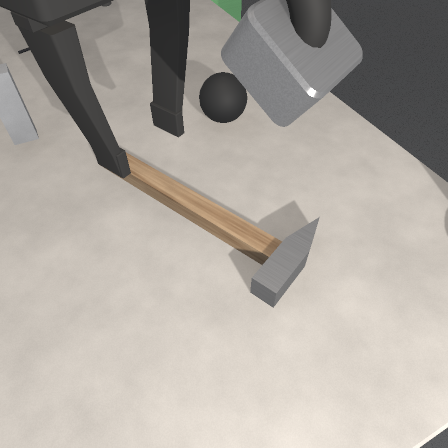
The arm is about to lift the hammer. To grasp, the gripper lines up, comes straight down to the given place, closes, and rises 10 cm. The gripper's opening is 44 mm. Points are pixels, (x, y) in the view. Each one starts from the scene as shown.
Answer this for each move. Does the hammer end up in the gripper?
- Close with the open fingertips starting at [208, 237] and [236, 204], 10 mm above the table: Yes
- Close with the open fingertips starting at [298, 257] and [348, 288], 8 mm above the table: No
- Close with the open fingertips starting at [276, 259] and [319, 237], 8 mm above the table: No
